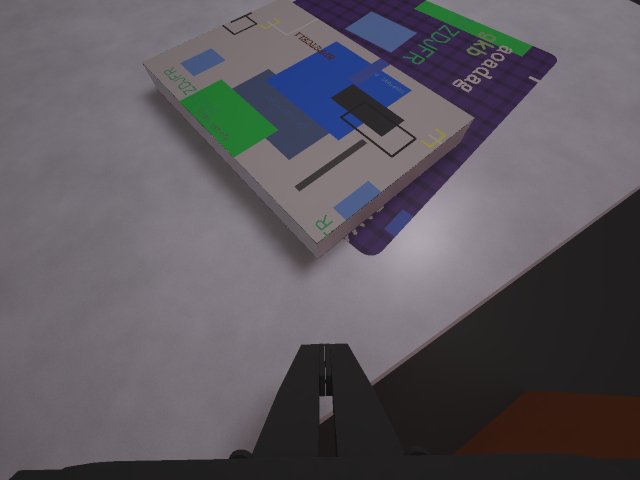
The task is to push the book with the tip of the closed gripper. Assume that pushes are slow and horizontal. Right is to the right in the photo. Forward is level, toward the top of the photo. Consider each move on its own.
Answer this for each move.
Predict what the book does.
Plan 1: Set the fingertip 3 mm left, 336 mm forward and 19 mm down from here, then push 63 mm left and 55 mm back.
It slides, and turns counterclockwise by about 20° (seen from above).
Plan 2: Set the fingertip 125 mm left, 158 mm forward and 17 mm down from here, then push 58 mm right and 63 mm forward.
It slides, and turns clockwise by about 25° (seen from above).
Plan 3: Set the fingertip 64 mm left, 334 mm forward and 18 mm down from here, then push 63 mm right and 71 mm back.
It slides, and turns clockwise by about 20° (seen from above).
